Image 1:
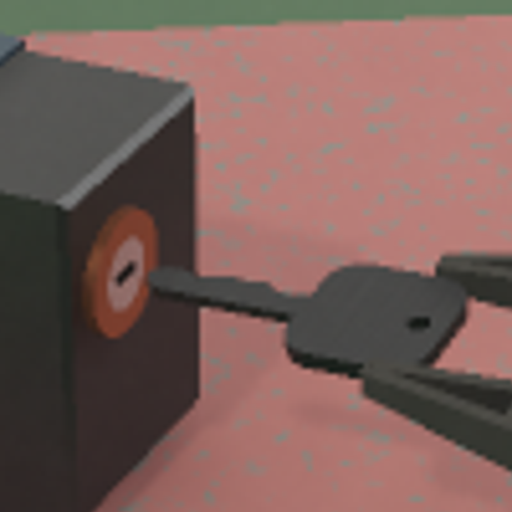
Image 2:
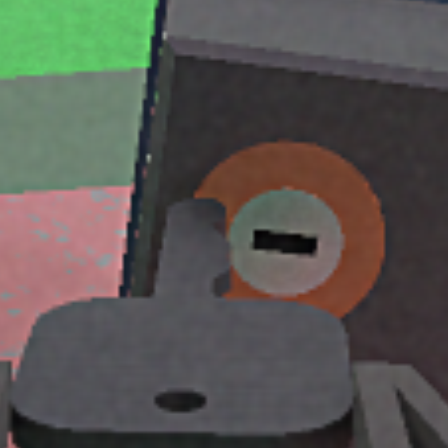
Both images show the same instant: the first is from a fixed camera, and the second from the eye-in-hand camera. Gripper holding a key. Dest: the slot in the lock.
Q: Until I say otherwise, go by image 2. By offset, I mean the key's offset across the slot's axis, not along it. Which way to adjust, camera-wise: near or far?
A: Far.

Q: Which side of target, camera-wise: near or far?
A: Near.

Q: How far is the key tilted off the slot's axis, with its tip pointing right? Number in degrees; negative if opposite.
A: 1

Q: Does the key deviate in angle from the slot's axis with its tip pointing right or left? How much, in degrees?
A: right, 1 degree

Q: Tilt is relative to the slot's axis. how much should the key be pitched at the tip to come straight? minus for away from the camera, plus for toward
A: +3°

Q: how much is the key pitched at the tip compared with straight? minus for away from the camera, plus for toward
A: -3°
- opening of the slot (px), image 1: (126, 273)
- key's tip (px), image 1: (149, 277)
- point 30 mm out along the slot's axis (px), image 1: (283, 308)
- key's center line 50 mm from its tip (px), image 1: (415, 330)
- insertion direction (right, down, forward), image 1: [-0.95, -0.18, 0.25]
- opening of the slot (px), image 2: (285, 242)
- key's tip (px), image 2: (204, 207)
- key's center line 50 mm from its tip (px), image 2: (180, 416)
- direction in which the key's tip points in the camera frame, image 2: [0.03, -0.27, 0.96]
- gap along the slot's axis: 9.9 mm
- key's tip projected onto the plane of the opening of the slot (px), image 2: (204, 175)
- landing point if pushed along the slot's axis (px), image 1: (97, 266)

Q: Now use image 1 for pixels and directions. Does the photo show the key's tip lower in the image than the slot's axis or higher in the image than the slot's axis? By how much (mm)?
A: higher, 0.2 mm
